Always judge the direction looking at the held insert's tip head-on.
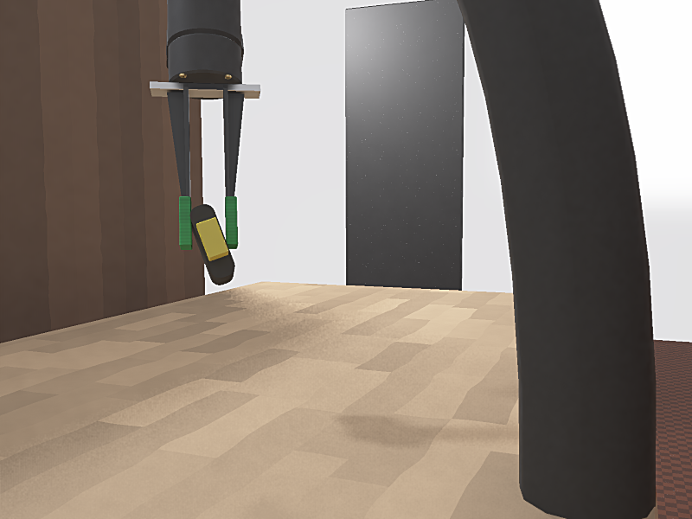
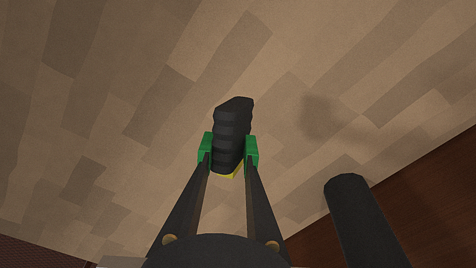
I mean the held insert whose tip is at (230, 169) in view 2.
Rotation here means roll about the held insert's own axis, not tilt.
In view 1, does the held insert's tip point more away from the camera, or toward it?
Toward
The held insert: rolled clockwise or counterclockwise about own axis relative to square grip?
Counterclockwise
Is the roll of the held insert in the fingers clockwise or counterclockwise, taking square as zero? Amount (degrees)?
19° counterclockwise
